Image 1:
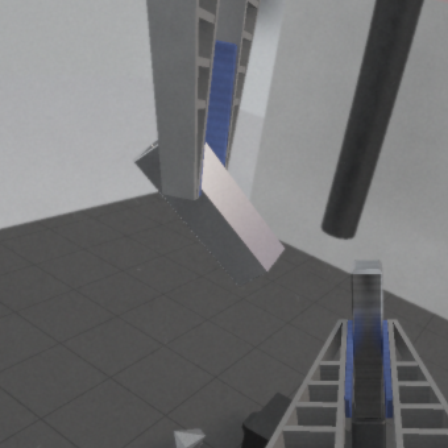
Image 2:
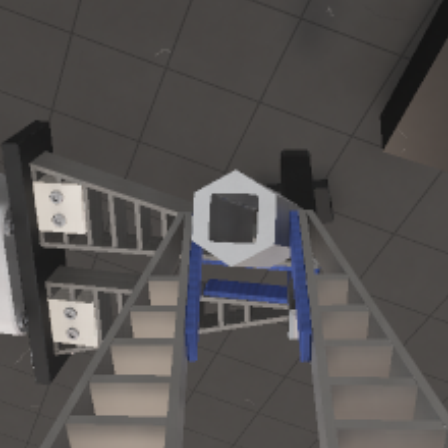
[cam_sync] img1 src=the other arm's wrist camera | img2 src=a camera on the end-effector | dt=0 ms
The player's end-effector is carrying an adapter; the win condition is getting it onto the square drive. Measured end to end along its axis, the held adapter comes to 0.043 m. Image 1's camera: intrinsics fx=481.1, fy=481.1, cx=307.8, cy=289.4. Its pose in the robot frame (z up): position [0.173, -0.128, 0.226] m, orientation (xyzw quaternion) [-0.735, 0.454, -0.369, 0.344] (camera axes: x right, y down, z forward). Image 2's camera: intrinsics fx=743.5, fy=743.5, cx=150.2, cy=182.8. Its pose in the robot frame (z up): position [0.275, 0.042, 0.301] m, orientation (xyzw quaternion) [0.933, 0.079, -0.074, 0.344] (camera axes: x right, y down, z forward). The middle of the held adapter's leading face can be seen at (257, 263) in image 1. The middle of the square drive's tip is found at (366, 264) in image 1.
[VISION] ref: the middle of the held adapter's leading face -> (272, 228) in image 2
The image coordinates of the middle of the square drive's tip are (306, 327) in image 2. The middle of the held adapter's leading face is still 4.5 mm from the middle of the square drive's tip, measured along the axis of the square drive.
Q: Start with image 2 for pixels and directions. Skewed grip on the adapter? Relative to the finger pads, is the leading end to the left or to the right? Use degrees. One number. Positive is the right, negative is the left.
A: +12

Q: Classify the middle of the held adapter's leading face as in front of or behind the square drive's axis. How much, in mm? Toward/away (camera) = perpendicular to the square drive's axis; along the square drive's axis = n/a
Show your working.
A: Image 2: leading end at (272, 228), square drive at (306, 327)
Image 1: leading end at (257, 263), square drive at (366, 264)
Let g be the gap along the axis, d the offset away from image 2's camera, and s the offset to the right in image 2
s ≈ -7.9 mm
In image 2 it looks -24.8 mm out along the axis: 0.54 g + 0.84 d + 0.03 s = -24.8
In image 1 it looks 0.8 mm out along the axis: 0.93 g + 0.01 d + 0.37 s = 0.8
Solving: g = 4.3 mm, d = -32.0 mm
Answer: in front, 32.0 mm

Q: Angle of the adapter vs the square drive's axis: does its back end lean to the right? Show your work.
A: Leading end at (272, 228)
30 mm back along its center line: (246, 221)
If it were straight, that would be at (271, 288)
The difference has a component of 22.2 px to the left
At about 4.66 px/mm, that's 22.2 / 4.66 = 4.8 mm
Its back end leans asin(4.8 / 30) = 9° that way, so its leading end points to the right
Answer: no

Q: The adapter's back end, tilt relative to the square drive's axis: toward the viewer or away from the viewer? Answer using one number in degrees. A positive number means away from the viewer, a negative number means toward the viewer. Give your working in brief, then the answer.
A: Leading end at (272, 228)
30 mm back along its center line: (246, 221)
If it were straight, that would be at (271, 288)
The difference has a component of 58.4 px toward the viewer
At about 4.13 px/mm, that's 58.4 / 4.13 = 14.1 mm
Its back end leans asin(14.1 / 30) = 28° that way, so its leading end points away from the viewer
Answer: -28
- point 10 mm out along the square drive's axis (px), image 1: (366, 233)
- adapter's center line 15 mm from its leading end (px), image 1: (226, 224)
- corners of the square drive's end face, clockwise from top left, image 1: (354, 260), (379, 259), (380, 269), (353, 269)
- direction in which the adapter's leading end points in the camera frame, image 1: [0.53, 0.71, 0.46]
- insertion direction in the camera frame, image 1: [0.06, 0.91, 0.42]
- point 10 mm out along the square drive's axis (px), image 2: (307, 348)
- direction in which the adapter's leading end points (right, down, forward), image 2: [0.34, 0.11, 0.94]
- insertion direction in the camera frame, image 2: [0.15, -0.37, 0.92]
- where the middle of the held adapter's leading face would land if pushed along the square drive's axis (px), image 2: (272, 221)
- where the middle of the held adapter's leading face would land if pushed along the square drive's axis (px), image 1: (259, 277)
